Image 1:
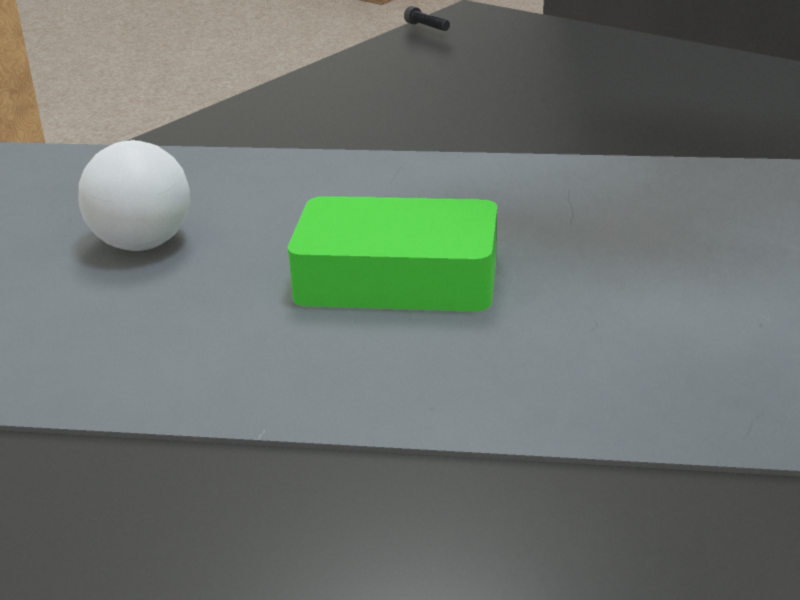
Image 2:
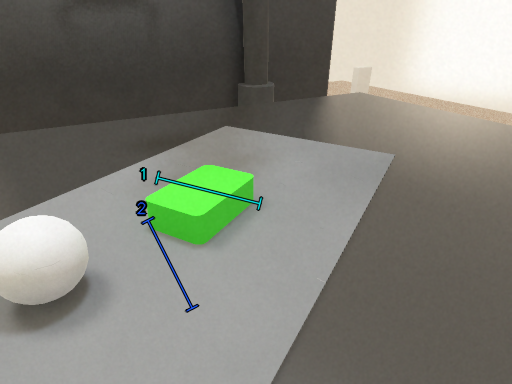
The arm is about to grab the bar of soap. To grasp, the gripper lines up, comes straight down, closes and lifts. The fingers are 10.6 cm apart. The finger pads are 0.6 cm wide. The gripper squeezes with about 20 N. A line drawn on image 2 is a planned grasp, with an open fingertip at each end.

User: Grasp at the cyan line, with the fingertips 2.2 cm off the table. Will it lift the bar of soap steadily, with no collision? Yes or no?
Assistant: Yes
